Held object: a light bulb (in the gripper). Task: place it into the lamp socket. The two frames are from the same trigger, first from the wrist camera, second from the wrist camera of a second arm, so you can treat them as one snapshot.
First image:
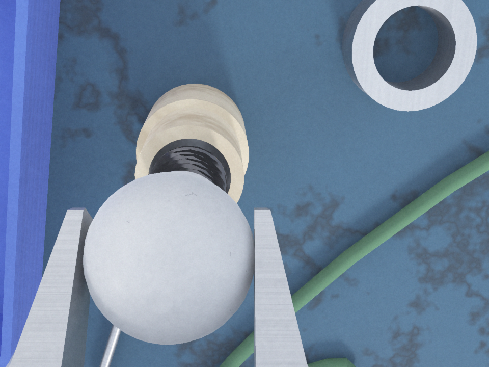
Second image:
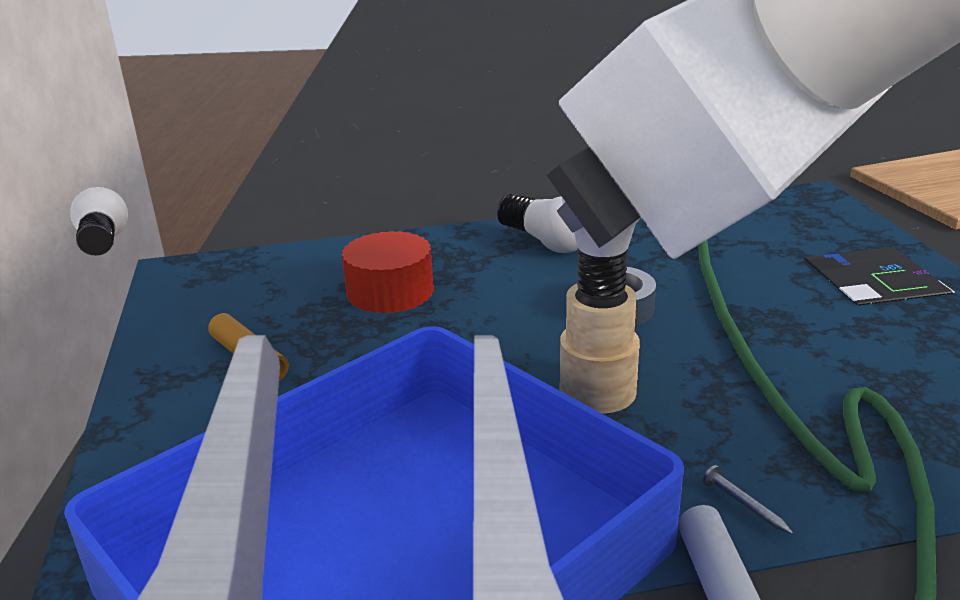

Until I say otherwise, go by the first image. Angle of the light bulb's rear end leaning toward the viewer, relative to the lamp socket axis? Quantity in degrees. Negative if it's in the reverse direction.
-1
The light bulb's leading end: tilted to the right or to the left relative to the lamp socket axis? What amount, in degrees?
2 deg right
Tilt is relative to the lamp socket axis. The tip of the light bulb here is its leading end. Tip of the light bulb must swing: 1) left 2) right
1
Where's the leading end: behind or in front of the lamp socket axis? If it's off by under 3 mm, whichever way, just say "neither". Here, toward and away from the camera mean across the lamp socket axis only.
neither
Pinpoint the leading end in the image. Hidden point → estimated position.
(189, 182)
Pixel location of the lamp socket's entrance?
(189, 178)
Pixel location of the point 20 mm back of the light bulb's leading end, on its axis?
(180, 219)
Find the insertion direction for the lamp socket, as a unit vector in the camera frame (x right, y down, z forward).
[-0.05, -0.33, 0.94]
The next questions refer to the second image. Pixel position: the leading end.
(601, 288)
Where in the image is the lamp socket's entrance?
(601, 295)
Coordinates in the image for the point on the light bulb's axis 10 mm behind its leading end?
(602, 263)
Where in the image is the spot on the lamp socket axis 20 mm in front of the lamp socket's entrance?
(603, 243)
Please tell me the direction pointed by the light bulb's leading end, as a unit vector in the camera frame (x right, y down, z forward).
[0.05, 0.85, 0.53]
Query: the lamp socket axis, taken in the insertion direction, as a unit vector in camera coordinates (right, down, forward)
[0.03, 0.87, 0.49]
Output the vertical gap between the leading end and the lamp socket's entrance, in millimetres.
2.8
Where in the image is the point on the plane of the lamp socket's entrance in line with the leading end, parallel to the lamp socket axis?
(601, 295)
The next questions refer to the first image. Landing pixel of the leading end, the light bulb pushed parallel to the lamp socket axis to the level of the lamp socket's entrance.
(189, 177)
